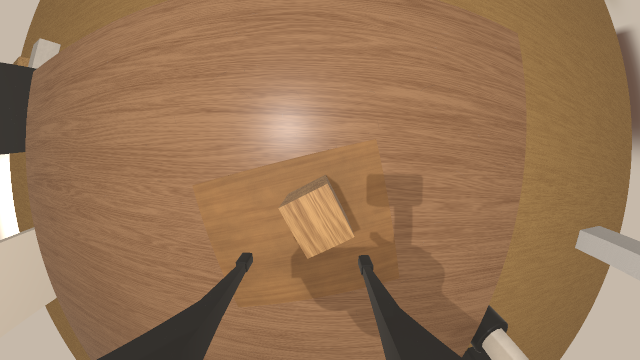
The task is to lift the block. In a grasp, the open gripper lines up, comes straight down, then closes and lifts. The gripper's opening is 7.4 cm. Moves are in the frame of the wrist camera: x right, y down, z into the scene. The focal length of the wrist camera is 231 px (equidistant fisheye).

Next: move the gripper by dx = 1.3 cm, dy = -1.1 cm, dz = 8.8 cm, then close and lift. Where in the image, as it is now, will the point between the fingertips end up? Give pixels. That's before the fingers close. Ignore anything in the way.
[322, 221]

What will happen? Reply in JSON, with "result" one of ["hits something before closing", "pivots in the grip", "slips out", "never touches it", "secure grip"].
{"result": "secure grip"}
